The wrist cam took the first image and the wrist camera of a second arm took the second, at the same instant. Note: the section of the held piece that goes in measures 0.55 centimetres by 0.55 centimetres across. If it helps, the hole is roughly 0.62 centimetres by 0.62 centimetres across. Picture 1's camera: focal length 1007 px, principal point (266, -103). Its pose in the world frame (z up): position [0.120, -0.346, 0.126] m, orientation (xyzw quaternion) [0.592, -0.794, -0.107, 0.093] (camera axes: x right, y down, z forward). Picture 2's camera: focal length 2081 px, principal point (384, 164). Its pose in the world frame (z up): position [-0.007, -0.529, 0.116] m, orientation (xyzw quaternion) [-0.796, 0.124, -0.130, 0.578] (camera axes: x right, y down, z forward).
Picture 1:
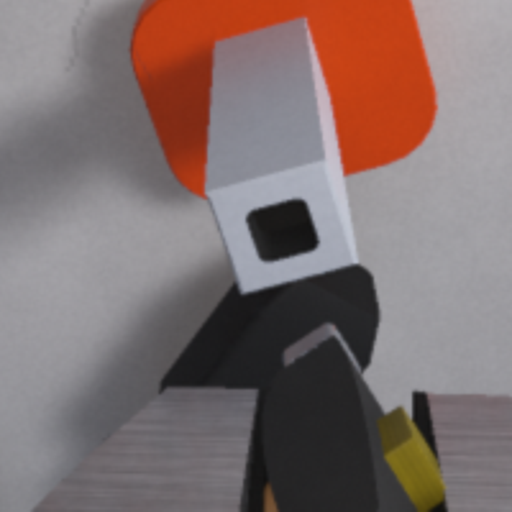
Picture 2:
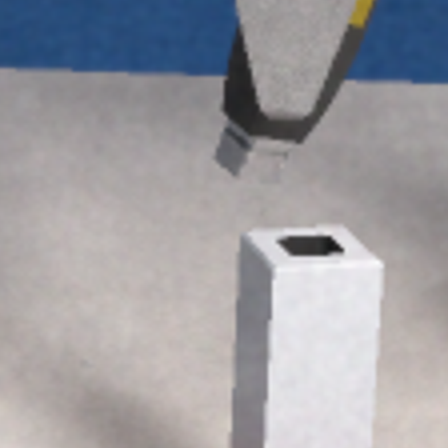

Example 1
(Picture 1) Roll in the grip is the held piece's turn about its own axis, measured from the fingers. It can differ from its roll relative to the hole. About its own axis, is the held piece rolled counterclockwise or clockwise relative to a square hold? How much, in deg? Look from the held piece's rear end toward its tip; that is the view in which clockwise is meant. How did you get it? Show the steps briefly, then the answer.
Across its tip, its midline runs from (295, 378) to (346, 344)
Square in the fingers, that would run from (290, 362) to (351, 360)
So it's rolled about 32° counterclockwise
Answer: Counterclockwise, 32 degrees

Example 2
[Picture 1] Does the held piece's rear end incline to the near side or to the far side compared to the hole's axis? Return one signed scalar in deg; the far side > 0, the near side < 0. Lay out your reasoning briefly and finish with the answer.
If it were straight, the held piece would be seen about 41° from end-on
It's seen about 23° from end-on
Its rear end leans 41 - 23 = 18° to the near side, so its tip points to the far side
Answer: -18

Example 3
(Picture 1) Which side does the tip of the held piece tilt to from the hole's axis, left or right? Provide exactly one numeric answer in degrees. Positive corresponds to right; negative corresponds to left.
-3

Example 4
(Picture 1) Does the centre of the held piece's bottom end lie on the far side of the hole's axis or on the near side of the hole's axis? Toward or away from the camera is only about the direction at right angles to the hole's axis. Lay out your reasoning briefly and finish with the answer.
Picture 1: tip at (320, 361), hole at (282, 230)
Picture 2: tip at (244, 171), hole at (310, 245)
Let g be the gap along the axis, d the offset away from picture 1's camera, and s the offset to the right in picture 1
s ≈ 2.5 mm
In picture 1 it looks 11.4 mm out along the axis: 0.57 g + 0.82 d - 0.02 s = 11.4
In picture 2 it looks 7.3 mm out along the axis: 0.94 g - 0.05 d - 0.33 s = 7.3
Solving: g = 9.1 mm, d = 7.7 mm
Answer: Far side

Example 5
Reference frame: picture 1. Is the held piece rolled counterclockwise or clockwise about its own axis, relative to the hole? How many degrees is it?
Counterclockwise, 15 degrees

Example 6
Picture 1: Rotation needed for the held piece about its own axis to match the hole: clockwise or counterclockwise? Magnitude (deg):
Clockwise, 15 degrees
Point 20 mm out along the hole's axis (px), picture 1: (292, 384)
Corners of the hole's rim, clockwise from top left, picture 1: (242, 212), (305, 195), (322, 249), (261, 265)
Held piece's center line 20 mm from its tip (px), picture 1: (347, 483)
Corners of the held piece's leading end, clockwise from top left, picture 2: (210, 156), (252, 162), (278, 186), (236, 180)
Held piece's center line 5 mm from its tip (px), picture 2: (261, 127)
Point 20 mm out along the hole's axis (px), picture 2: (320, 63)
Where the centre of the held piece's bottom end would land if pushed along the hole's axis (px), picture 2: (241, 253)
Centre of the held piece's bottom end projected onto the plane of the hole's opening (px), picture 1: (314, 295)

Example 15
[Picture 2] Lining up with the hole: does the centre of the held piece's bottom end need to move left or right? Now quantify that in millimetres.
Right, 7.3 mm

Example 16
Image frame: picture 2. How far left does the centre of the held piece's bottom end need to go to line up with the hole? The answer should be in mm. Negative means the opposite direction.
-7.3
